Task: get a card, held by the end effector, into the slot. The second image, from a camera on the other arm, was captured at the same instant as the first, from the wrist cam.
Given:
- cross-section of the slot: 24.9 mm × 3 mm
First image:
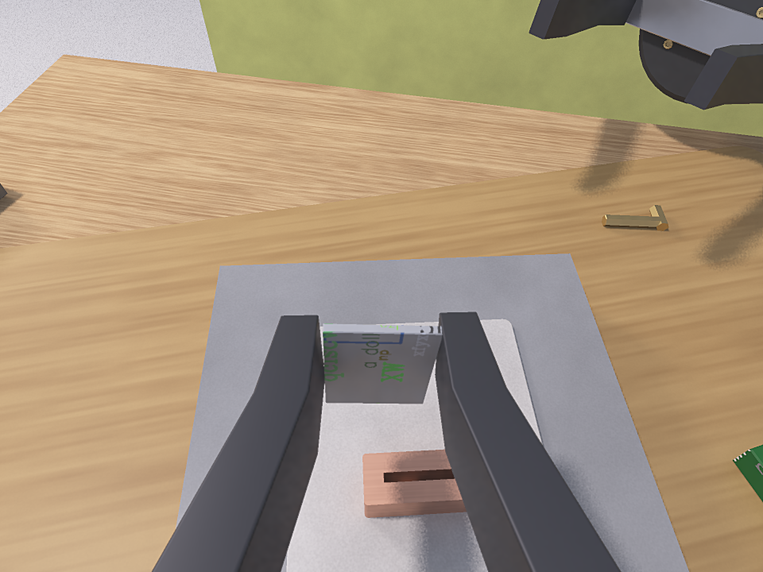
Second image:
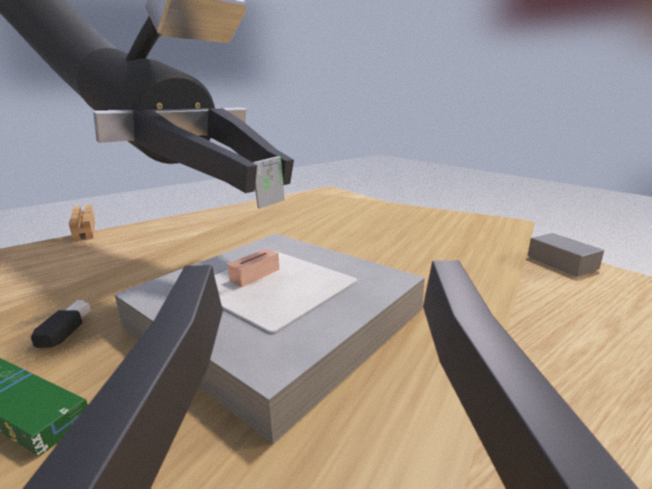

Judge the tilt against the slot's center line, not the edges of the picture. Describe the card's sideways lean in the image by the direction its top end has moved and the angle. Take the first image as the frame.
Right, 3°
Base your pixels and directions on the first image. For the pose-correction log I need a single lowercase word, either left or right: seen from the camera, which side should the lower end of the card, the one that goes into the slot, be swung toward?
right
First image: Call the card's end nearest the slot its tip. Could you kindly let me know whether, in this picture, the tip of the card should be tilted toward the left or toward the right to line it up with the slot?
The tip should be tilted toward the right.
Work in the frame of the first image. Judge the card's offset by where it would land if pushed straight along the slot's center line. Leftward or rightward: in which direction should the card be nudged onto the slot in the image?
Rightward
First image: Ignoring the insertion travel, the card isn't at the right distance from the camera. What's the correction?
Bring it closer to the camera.
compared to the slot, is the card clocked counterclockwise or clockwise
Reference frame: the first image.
clockwise
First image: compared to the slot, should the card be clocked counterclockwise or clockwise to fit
counterclockwise
